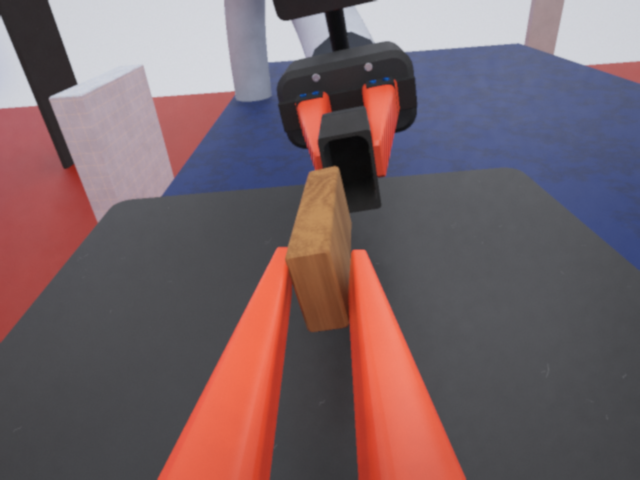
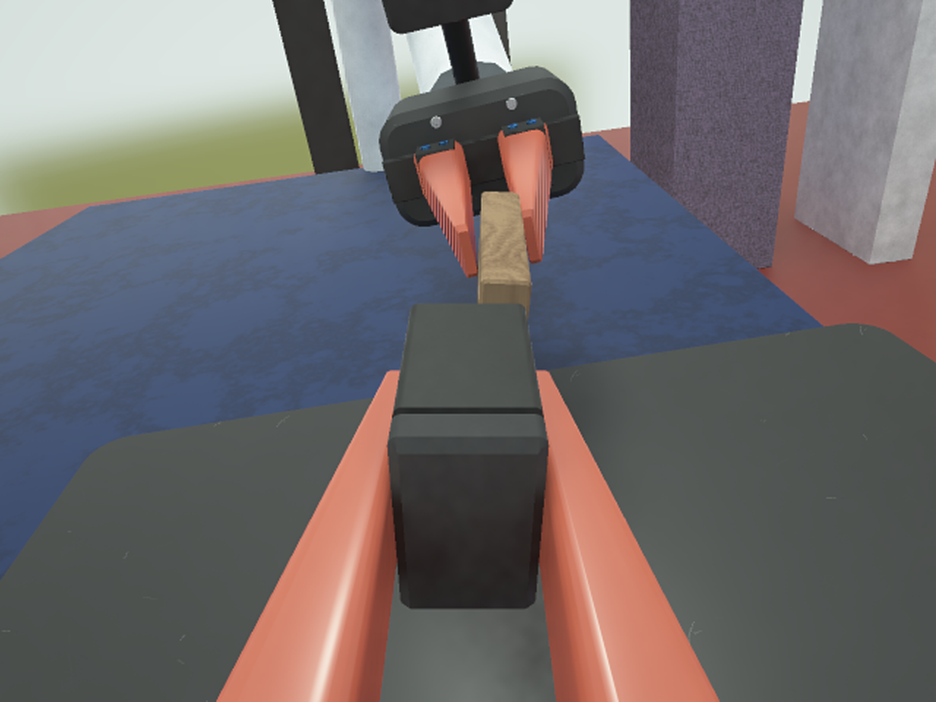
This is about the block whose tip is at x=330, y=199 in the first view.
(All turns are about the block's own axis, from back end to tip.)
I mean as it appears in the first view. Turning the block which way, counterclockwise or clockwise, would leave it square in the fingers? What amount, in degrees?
Clockwise, 15 deg
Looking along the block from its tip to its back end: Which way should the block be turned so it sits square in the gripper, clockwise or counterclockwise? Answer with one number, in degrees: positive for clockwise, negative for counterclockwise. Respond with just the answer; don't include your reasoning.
-15
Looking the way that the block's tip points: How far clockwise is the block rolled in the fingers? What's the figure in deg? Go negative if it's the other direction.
-15
